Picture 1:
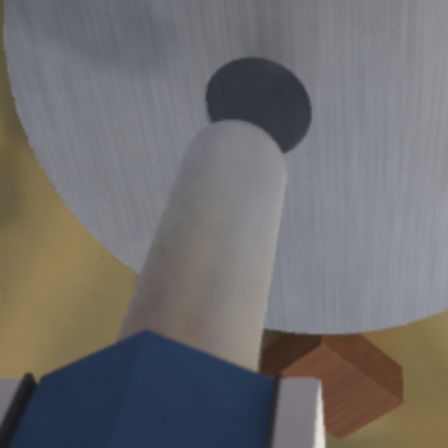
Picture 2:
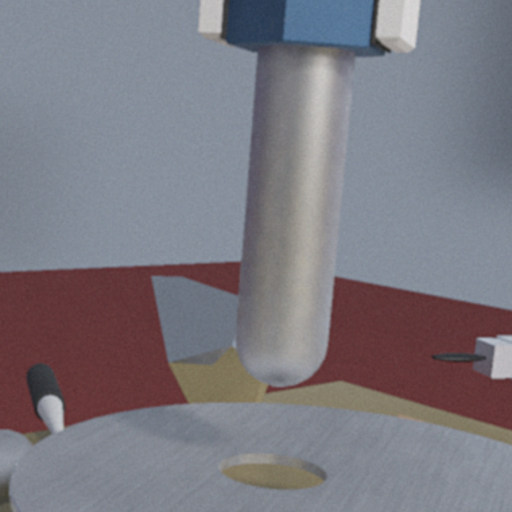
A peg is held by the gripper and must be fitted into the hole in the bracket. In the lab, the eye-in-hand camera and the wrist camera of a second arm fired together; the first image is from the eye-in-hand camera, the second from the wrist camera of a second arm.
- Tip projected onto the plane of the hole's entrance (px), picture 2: (270, 467)
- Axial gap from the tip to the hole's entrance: 22.8 mm
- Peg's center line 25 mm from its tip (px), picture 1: (225, 206)
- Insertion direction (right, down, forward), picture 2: [-0.06, 0.98, 0.21]
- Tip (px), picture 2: (277, 384)
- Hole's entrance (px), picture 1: (258, 110)
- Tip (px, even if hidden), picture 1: (241, 147)
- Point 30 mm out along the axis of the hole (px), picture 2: (282, 359)

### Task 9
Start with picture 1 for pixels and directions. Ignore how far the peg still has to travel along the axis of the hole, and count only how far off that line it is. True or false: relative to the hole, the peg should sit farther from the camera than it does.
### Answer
True
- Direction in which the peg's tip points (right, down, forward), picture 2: [-0.06, 0.98, 0.21]
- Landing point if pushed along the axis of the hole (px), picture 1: (252, 103)
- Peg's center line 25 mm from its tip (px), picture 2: (285, 289)
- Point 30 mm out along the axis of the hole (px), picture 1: (243, 170)
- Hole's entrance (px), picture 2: (272, 470)
